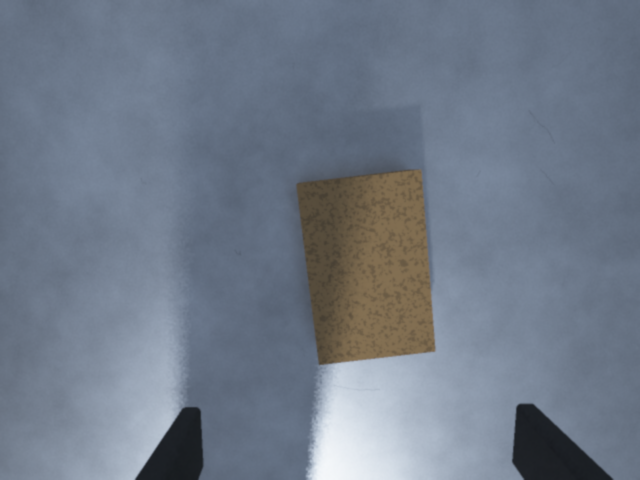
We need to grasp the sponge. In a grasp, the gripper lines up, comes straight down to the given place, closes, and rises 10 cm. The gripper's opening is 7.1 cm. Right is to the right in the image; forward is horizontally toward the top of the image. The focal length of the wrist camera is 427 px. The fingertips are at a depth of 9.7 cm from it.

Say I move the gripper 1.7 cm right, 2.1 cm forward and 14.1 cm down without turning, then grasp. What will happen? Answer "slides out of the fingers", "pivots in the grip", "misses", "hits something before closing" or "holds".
holds
